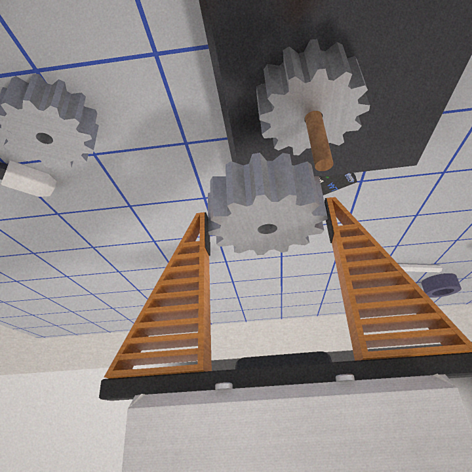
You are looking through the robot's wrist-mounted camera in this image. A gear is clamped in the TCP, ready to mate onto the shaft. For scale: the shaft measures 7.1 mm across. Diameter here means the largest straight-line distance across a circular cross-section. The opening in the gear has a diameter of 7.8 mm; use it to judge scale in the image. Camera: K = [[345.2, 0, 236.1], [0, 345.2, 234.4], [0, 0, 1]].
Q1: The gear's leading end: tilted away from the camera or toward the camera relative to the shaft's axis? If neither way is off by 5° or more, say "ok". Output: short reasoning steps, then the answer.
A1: Leading end at (263, 190)
10 mm back along its center line: (265, 211)
If it were straight, that would be at (265, 211)
The difference has a component of 0.0 px away from the camera
At about 1.37 px/mm, that's 0.0 / 1.37 = 0.0 mm
Its tail end leans asin(0.0 / 10) = 0° that way
So: ok
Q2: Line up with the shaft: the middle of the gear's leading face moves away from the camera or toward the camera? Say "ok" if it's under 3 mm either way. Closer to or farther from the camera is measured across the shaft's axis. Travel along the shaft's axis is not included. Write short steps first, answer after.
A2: Leading end at (263, 190), shaft at (324, 165)
Gap along the axis ≈ 2.1 mm
Pushed straight on, it lands at (262, 186)
Its miss has a component of 9.8 px away from the camera
Scale that way ≈ 1.52 px/mm
Offset = 9.8 / 1.52 = 6.4 mm
So: Toward
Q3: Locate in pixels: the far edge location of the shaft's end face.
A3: (324, 170)
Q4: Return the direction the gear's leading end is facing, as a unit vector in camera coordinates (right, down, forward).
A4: [-0.05, -0.87, 0.49]
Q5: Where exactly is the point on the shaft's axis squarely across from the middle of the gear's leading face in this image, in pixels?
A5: (325, 169)
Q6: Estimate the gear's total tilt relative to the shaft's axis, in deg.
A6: 0°
